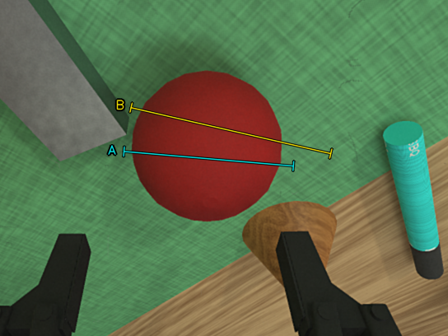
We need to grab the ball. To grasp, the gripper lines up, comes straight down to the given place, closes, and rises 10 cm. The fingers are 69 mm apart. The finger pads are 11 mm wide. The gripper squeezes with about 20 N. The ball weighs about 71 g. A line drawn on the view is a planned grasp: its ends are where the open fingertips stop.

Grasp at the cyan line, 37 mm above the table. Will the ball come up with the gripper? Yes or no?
Yes
